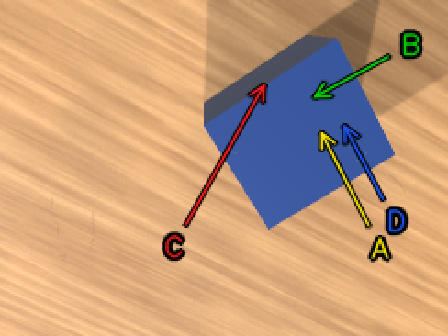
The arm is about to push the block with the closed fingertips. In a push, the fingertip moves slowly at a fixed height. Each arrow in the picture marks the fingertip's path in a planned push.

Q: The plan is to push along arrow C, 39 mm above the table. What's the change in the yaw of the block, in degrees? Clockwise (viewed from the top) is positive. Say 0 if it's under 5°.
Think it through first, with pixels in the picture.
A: The push goes from [185, 224] to [263, 85].
In the picture, it goes mostly up.
The center of mass is at [288, 125]. Projected to the push's height, it's at [293, 131].
The push's line passes left of the center of mass.
Pushing up, left of the center of mass, turns it clockwise.
Answer: 33
